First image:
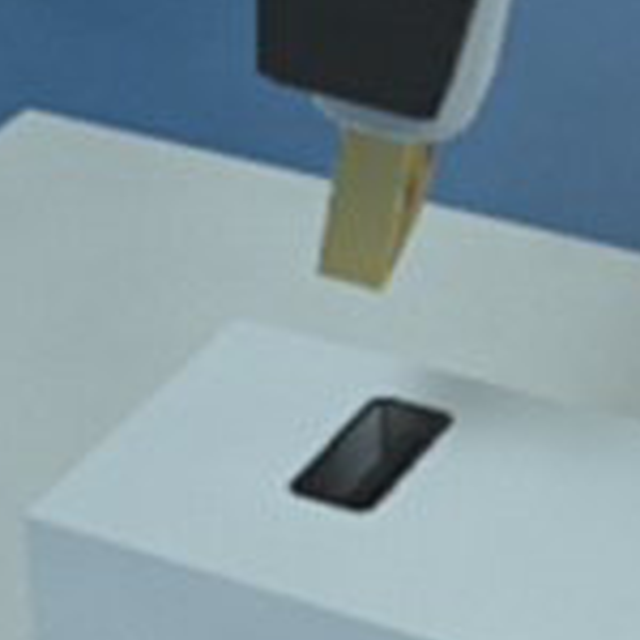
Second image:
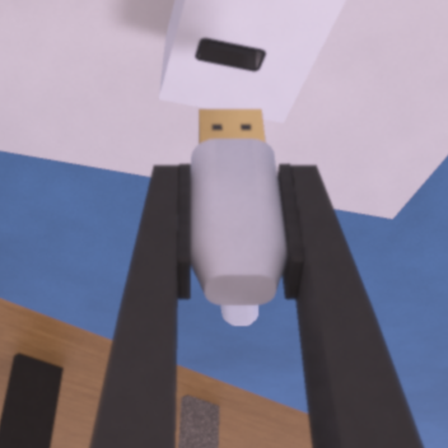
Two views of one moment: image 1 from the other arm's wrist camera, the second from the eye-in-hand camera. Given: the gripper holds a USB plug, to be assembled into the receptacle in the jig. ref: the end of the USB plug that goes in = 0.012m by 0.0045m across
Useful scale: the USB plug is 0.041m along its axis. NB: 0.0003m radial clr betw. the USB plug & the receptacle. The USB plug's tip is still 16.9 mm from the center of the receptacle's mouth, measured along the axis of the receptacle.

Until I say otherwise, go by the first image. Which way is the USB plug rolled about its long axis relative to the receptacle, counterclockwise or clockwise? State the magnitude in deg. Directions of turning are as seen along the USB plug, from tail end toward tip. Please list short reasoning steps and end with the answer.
Across its tip, its midline runs from x=338, y=228 to x=405, y=246
Matched to the receptacle, that would run from x=341, y=224 to x=402, y=250
So it's rolled about 13° counterclockwise
=> counterclockwise, 13°

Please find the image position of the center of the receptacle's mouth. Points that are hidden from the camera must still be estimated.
x=372, y=453

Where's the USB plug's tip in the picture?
x=371, y=237

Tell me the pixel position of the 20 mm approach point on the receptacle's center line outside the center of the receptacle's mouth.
x=373, y=193

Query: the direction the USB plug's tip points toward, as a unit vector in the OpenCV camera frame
[-0.13, 0.81, 0.58]

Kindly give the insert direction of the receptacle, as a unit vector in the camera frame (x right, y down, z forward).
[0.02, 0.87, 0.50]

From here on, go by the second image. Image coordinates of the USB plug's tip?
x=229, y=117

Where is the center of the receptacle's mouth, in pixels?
x=230, y=54

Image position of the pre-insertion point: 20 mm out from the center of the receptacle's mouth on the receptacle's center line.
x=227, y=129

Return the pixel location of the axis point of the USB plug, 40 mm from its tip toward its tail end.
x=240, y=284

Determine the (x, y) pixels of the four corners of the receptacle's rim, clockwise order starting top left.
x=203, y=39, x=263, y=52, x=256, y=69, x=197, y=57

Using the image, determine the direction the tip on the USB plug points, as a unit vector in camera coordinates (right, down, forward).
[0.00, -0.71, 0.70]

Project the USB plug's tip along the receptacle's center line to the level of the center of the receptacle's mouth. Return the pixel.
x=231, y=55

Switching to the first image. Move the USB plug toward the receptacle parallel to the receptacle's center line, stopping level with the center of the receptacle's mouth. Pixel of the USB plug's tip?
x=371, y=455
